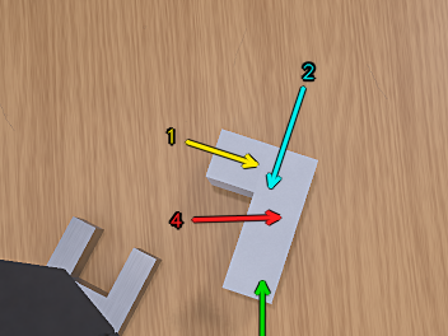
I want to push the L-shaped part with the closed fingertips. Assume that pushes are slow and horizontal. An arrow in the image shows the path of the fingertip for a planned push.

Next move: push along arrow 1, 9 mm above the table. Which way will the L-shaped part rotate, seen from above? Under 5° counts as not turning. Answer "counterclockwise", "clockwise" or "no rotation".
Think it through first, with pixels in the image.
The push goes from [187, 142] to [255, 164].
In the image, it goes mostly right.
The center of mass is at [262, 210].
The push's line passes above the center of mass.
Pushing right, above the center of mass, turns it clockwise.
Answer: clockwise
